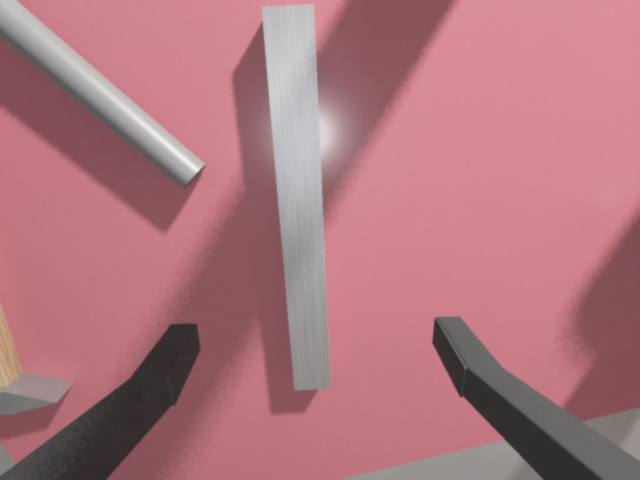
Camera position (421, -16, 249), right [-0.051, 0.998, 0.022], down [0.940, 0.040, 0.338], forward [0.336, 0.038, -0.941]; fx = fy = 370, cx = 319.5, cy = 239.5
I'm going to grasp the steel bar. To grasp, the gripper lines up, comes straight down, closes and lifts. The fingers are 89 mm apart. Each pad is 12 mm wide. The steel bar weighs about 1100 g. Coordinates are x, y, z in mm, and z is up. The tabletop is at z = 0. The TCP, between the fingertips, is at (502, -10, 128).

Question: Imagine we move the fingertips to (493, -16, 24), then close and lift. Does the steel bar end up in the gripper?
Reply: No
